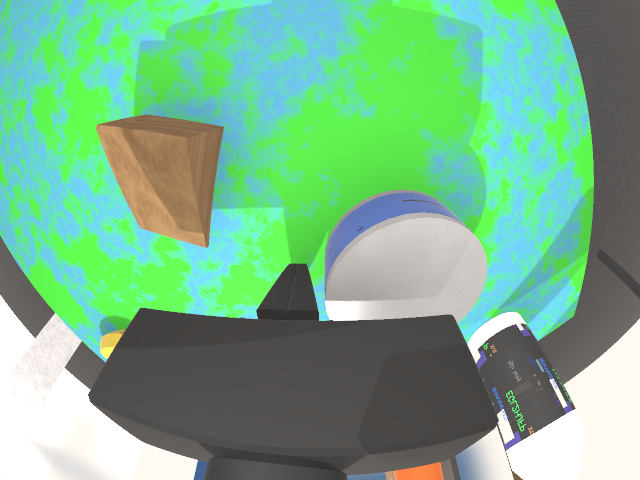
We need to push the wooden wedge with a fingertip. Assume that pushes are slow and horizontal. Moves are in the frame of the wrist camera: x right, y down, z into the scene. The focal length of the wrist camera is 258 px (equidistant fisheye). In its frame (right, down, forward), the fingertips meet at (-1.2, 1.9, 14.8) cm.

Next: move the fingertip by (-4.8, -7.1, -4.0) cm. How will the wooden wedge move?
It slides, and turns counterclockwise by about 30° (seen from above).
